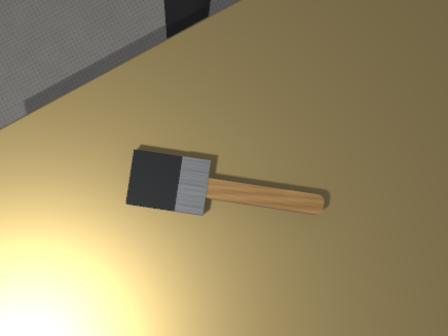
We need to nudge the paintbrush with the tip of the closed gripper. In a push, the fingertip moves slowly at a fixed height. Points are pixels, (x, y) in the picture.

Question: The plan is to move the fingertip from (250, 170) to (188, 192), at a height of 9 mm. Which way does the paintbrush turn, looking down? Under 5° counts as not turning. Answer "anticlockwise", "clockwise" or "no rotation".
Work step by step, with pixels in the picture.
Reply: In the picture, it goes mostly left.
The center of mass is at (205, 188).
The push's line passes through the center of mass.
Pushing left, through the center of mass, slides it with almost no turn.
Answer: no rotation
